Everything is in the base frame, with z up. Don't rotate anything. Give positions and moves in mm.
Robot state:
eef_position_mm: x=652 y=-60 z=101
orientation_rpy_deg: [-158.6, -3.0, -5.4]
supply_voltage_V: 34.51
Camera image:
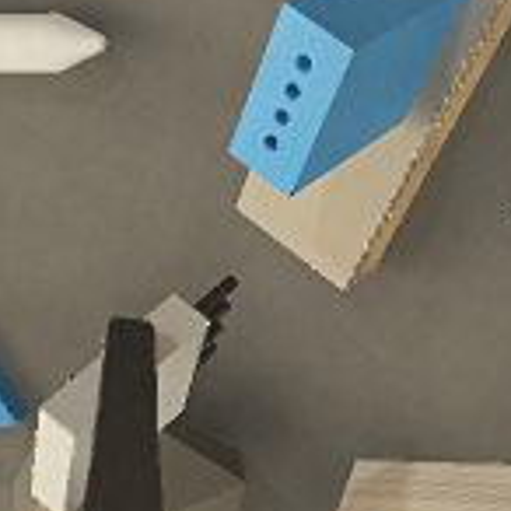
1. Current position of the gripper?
x=652 y=-60 z=101
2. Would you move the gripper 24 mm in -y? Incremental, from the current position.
x=0 y=-24 z=0
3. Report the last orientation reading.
[-158.6, -3.0, -5.4]
